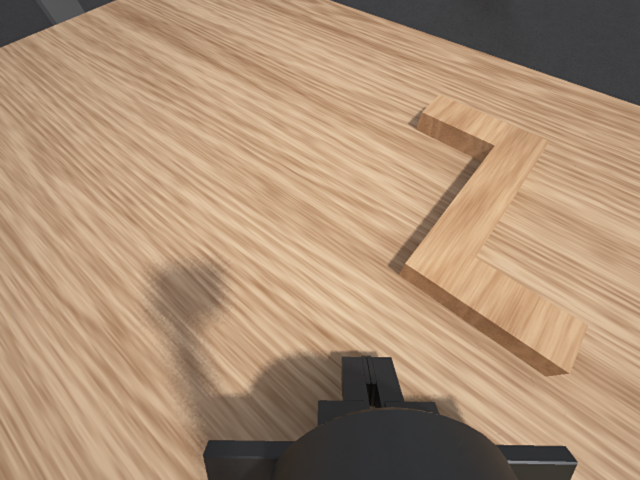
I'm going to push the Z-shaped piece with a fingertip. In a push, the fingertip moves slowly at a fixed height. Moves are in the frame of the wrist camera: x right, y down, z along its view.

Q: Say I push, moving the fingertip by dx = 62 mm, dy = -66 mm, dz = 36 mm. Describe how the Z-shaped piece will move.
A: It slides along with almost no turn.

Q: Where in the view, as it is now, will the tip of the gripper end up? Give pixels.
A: (453, 237)

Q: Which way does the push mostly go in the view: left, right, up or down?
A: up

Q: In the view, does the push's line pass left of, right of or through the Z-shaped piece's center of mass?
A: Through it
